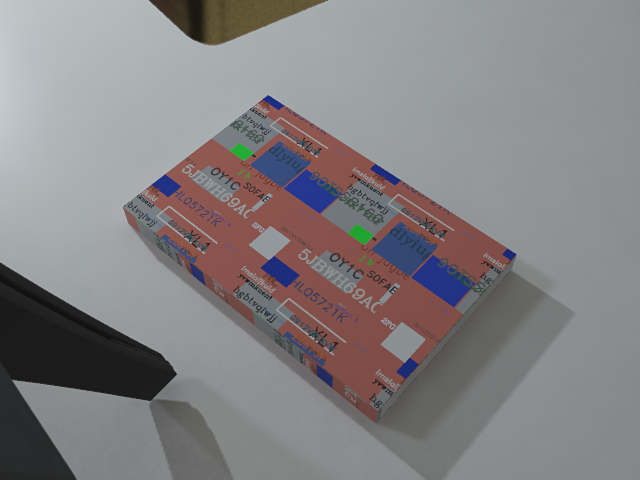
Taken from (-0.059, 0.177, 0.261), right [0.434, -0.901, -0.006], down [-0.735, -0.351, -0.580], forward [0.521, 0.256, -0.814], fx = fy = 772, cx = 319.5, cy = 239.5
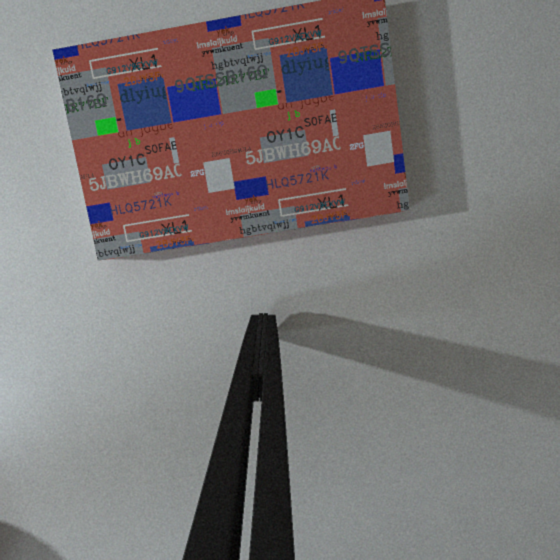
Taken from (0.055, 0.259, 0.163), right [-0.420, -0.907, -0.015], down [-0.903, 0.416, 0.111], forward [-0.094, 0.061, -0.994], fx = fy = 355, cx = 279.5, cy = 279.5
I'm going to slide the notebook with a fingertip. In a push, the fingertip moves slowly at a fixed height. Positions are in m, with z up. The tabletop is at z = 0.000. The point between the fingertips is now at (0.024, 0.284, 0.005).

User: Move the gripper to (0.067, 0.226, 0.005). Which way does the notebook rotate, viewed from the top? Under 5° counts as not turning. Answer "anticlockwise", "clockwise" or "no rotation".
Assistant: anticlockwise

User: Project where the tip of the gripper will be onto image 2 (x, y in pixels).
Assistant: (343, 181)

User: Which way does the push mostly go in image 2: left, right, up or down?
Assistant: up
